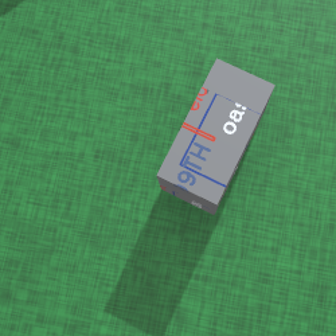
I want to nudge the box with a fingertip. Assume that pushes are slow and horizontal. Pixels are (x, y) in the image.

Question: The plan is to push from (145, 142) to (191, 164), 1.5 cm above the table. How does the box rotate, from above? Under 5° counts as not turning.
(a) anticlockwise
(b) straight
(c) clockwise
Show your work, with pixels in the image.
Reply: In the image, it goes mostly right.
The center of mass is at (215, 139). Projected to the push's height, it's at (214, 143).
The push's line passes below the center of mass.
Pushing right, below the center of mass, turns it counterclockwise.
Answer: a
